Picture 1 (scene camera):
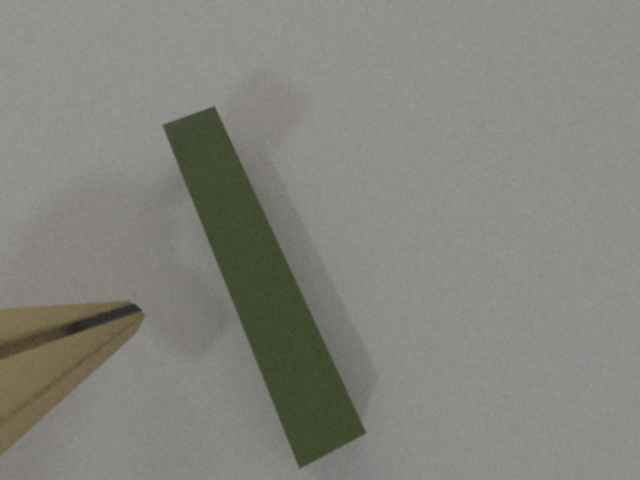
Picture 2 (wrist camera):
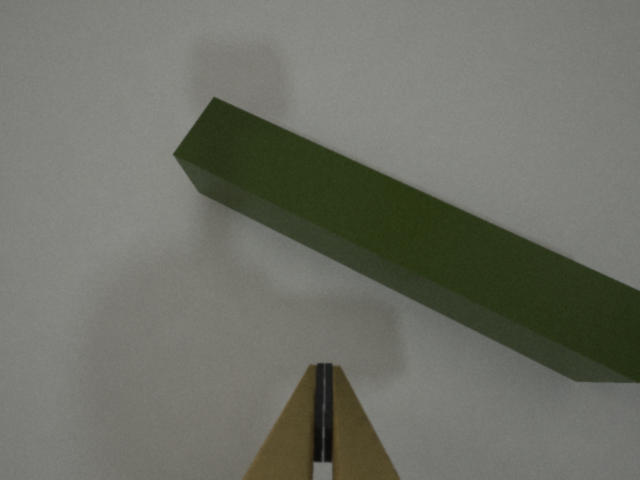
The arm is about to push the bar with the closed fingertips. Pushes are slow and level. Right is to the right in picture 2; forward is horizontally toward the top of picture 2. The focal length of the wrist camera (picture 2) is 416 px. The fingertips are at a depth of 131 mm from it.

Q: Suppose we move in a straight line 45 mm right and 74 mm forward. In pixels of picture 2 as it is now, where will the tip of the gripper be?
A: (446, 167)

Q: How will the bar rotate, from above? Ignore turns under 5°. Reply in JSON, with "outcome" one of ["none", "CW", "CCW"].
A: {"outcome": "CCW"}
